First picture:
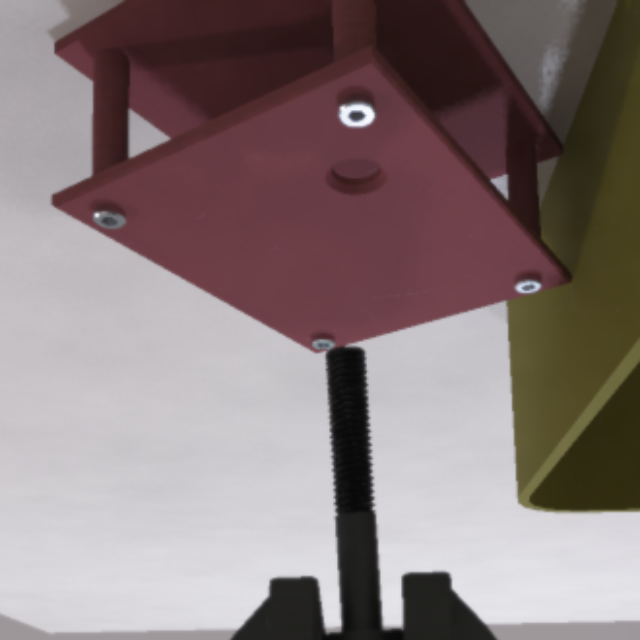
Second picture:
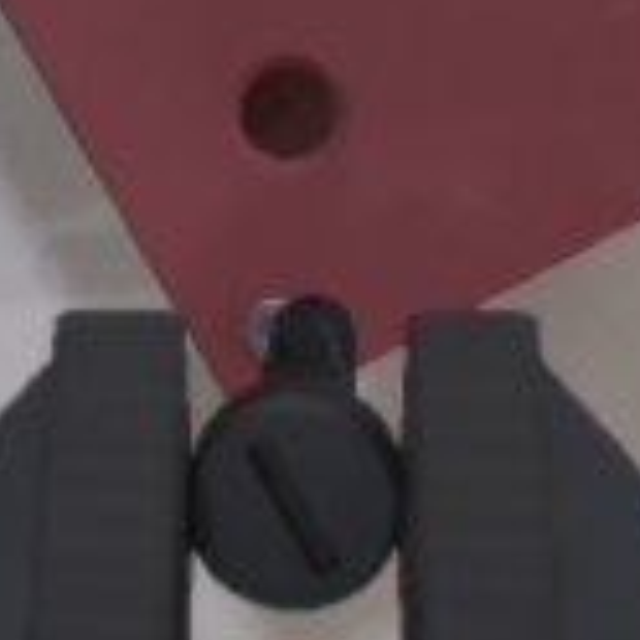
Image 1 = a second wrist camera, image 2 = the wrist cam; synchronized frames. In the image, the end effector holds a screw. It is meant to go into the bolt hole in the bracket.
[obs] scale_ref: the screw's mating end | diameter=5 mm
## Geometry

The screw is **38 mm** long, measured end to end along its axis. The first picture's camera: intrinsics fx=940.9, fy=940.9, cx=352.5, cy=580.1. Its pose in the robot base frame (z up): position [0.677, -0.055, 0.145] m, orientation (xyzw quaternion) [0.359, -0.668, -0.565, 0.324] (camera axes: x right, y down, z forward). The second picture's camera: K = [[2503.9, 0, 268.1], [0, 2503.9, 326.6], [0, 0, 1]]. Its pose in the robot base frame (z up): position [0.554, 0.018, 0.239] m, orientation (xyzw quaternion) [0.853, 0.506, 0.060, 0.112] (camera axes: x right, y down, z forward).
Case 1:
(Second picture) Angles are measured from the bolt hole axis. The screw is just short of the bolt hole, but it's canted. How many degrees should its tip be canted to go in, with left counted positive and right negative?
+1.7°
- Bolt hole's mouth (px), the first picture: (356, 177)
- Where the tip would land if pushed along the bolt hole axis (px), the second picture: (311, 231)
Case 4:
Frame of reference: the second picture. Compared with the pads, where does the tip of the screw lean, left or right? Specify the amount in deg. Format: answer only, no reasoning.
1.7 degrees right
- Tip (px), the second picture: (313, 334)
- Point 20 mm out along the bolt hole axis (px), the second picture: (285, 174)
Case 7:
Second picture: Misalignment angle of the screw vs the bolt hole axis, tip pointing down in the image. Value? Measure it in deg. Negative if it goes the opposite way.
+3.5
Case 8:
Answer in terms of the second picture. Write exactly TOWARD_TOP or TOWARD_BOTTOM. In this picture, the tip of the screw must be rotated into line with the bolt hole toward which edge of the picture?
TOWARD_TOP
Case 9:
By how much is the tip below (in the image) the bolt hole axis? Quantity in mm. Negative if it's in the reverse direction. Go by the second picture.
+7.8
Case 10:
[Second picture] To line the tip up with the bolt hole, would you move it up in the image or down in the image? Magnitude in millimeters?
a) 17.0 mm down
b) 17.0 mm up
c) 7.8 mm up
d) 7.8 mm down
c
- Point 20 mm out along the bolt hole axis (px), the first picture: (360, 321)
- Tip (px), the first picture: (345, 352)
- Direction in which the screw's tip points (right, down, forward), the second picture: [0.04, -0.19, 0.98]
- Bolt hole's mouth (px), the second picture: (286, 116)
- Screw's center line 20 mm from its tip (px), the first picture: (355, 518)
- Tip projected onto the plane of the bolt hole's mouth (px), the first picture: (339, 141)
